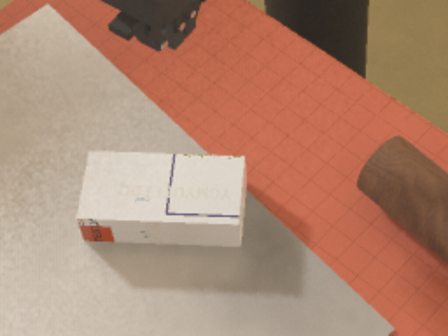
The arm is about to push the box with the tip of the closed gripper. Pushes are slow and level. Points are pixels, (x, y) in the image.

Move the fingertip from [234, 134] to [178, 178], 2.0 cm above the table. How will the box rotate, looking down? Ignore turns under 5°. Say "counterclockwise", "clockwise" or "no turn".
clockwise
